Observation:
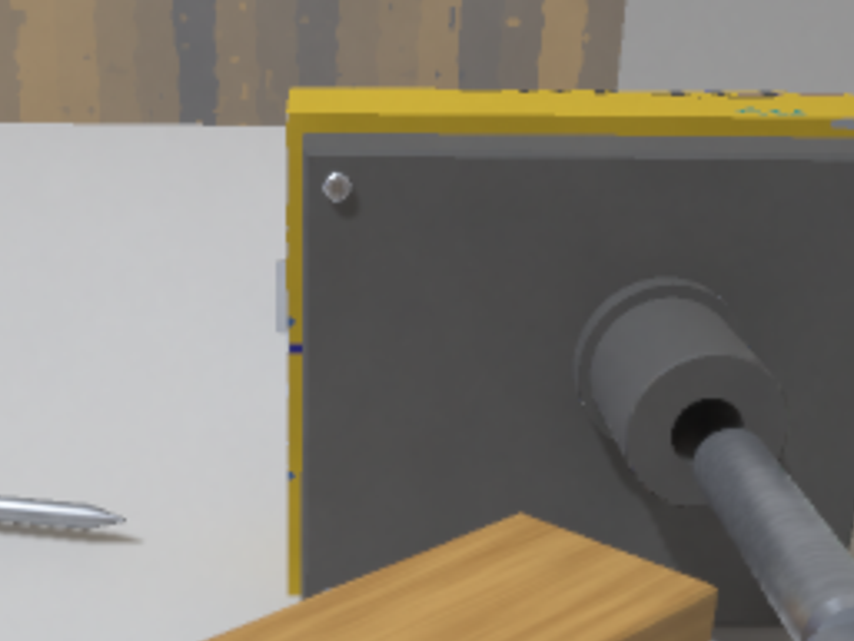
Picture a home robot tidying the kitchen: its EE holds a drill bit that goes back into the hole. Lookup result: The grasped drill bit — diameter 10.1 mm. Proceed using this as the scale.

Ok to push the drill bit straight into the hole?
Yes. It's lined up and straight, so guide it straight in.
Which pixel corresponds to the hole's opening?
(707, 432)
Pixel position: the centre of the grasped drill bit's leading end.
(727, 460)
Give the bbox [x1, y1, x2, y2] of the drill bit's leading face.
[698, 433, 757, 488]
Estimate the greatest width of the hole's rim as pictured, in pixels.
76 px
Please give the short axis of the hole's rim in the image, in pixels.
66 px
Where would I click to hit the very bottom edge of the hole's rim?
(702, 467)
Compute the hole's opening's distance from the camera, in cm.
21.1 cm
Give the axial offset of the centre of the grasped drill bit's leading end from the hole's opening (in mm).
11.2 mm
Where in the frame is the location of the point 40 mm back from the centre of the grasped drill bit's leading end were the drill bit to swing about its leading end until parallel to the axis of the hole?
(818, 590)
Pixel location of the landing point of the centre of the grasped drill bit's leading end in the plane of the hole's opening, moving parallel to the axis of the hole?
(708, 432)
